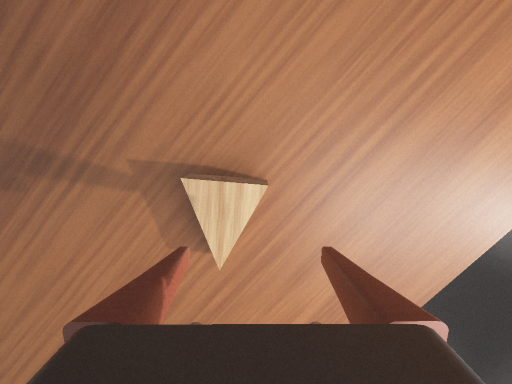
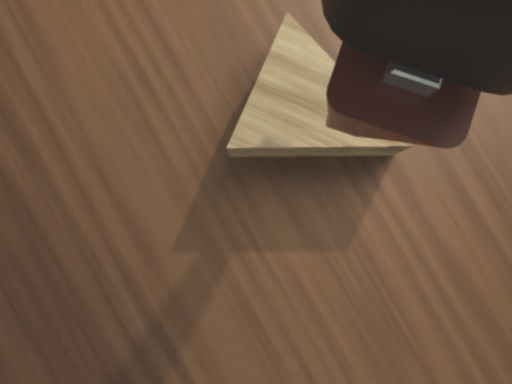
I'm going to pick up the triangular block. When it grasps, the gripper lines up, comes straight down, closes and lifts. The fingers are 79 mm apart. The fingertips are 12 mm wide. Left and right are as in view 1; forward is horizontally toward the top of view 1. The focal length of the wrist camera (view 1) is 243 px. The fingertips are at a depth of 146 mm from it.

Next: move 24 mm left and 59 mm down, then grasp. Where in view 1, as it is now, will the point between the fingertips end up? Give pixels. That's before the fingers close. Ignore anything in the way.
[226, 222]

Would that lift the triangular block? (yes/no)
yes

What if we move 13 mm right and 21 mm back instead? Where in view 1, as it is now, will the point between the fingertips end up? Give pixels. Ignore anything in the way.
[276, 285]

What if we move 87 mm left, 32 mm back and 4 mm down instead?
[120, 298]

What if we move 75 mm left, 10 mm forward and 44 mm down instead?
[158, 216]

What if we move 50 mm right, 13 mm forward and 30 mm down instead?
[325, 218]

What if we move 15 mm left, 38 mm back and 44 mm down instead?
[236, 273]

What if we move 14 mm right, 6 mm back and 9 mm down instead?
[277, 257]

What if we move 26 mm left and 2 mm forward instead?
[212, 251]

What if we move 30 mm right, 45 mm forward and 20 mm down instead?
[301, 175]
